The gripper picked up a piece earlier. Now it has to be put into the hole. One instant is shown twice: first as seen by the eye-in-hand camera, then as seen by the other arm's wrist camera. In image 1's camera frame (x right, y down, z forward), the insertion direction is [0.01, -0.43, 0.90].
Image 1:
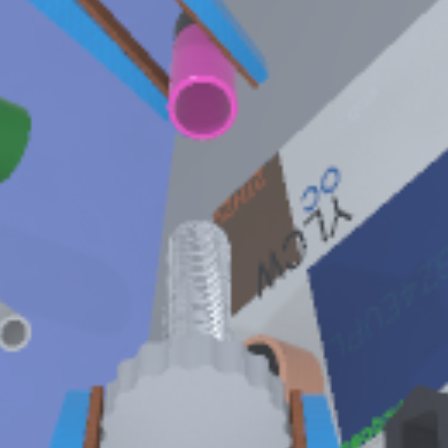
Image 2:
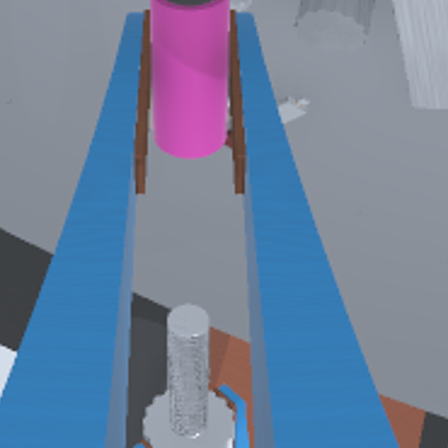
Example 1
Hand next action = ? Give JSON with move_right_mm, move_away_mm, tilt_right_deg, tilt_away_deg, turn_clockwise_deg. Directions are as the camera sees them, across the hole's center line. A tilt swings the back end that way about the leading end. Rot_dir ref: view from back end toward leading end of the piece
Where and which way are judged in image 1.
{"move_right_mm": 0.0, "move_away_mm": -0.5, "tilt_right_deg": 0, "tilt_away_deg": 0, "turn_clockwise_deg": 0}
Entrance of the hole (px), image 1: (202, 108)
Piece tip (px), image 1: (199, 246)
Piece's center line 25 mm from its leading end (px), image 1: (197, 327)
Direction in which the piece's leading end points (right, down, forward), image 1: [0.01, -0.43, 0.90]
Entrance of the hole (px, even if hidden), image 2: (189, 135)
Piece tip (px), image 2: (188, 319)
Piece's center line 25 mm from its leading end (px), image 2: (188, 379)
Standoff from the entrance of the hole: 57 mm
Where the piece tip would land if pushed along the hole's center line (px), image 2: (188, 134)
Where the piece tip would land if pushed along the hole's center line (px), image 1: (202, 110)
